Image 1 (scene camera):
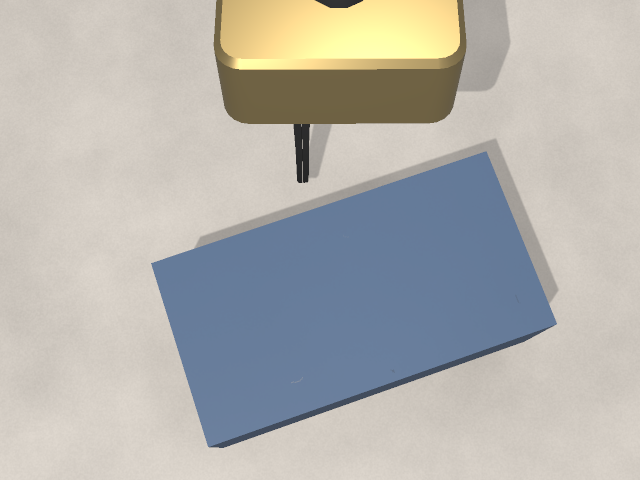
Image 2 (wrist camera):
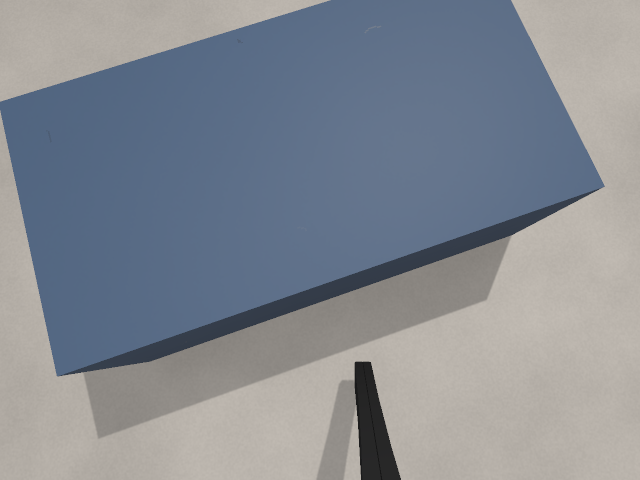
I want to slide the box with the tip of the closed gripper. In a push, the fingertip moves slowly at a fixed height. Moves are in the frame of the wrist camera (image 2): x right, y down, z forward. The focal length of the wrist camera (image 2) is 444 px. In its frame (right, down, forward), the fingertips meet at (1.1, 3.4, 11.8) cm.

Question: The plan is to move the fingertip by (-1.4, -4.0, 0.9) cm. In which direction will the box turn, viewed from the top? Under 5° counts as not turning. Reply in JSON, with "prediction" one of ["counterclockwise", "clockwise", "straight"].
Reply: {"prediction": "straight"}
